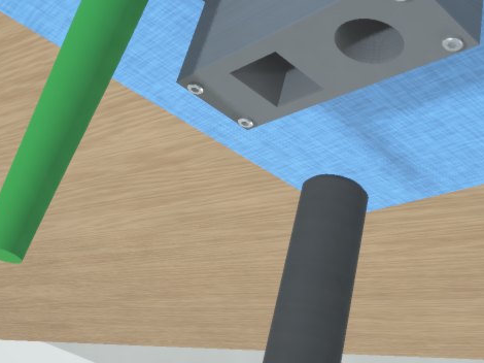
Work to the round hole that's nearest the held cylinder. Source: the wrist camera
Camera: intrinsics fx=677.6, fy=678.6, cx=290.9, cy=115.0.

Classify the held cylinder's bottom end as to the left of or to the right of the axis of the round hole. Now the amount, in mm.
Left, 1 mm
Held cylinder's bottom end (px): (336, 187)
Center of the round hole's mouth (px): (368, 42)
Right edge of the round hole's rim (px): (403, 48)
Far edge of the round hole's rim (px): (364, 62)
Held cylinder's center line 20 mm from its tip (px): (322, 257)
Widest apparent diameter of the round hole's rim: 71 px
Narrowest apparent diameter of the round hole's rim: 44 px
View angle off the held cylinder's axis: 64°
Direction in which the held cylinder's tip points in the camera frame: [0.21, -0.83, 0.52]
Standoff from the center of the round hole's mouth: 50 mm
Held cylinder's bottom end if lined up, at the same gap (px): (341, 187)
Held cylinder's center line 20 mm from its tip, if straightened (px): (322, 257)
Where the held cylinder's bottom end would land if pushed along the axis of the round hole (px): (364, 42)
